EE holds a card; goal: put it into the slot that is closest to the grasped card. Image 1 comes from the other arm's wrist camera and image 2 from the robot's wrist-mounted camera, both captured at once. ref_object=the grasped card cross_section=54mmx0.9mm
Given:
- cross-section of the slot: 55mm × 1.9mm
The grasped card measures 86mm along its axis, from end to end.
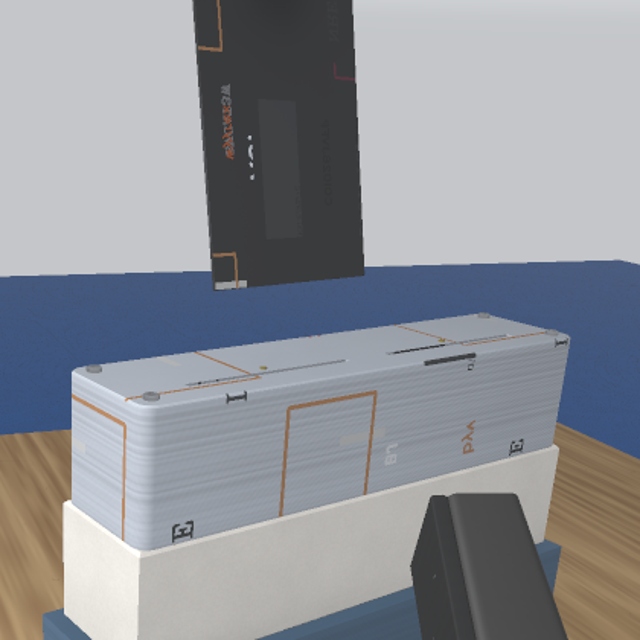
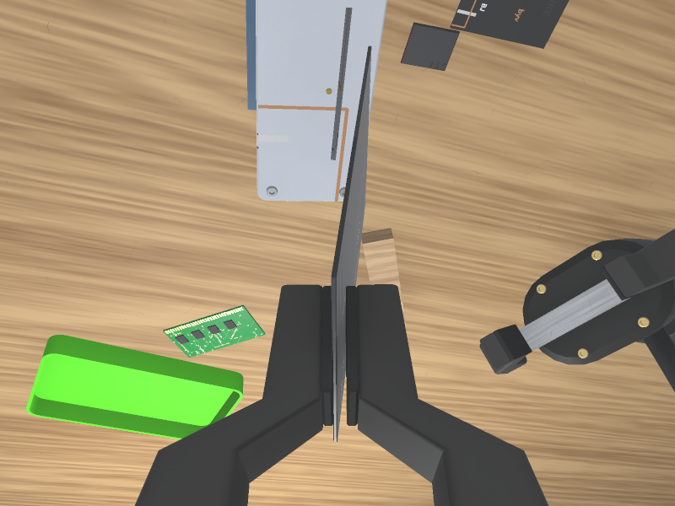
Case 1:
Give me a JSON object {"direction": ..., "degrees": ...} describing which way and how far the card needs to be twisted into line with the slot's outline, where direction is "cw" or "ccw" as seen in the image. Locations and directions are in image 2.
{"direction": "cw", "degrees": 5}

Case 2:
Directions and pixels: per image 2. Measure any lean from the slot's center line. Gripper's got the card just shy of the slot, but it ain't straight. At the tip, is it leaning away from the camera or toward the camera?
Away

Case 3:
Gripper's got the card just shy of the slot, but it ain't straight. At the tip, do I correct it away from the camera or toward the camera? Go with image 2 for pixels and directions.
Toward

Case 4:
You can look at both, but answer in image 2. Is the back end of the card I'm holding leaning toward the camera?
Yes.

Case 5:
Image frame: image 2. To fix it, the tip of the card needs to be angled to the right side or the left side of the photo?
It needs to be angled to the left side.

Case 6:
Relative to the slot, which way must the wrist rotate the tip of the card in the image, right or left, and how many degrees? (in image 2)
Left, 11 degrees

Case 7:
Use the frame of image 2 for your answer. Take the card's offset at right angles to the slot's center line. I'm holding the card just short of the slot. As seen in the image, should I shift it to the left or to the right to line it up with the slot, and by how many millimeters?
To the left, 5.5 mm

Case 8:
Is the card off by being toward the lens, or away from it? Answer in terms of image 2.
Away from the lens, 1.2 mm.

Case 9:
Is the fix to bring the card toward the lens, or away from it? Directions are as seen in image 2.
Toward the lens, 1.2 mm.

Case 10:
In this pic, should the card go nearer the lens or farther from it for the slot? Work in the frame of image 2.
Nearer
